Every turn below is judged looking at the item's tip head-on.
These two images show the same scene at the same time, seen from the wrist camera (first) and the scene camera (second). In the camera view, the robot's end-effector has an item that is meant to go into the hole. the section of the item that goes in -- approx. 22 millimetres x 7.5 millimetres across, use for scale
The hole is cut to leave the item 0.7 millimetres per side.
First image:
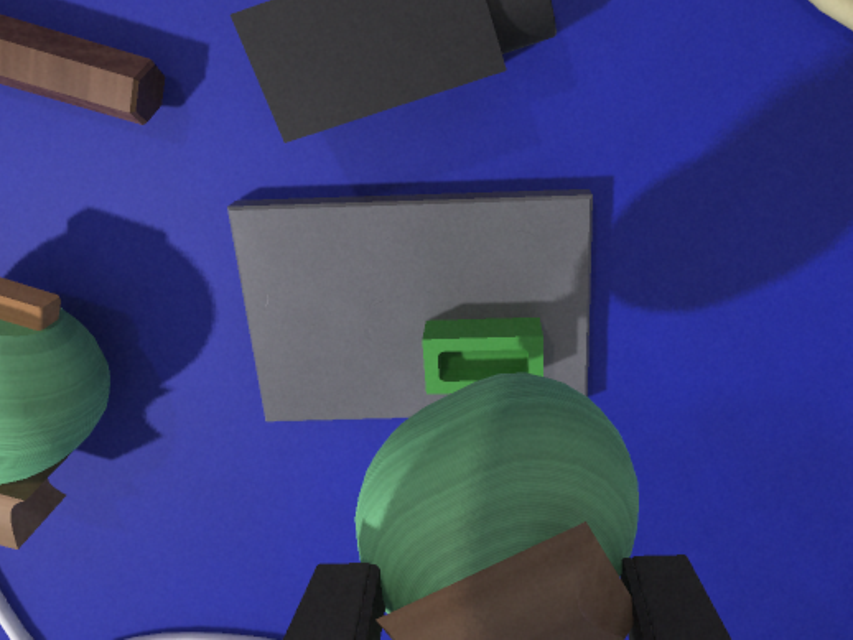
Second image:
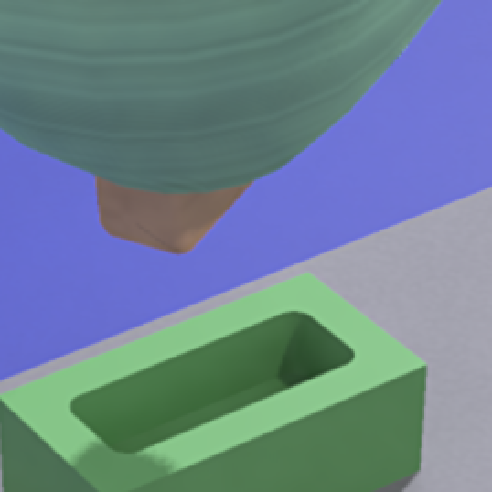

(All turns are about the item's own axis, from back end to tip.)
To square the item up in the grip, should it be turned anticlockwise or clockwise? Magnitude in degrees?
Anticlockwise, 26 degrees
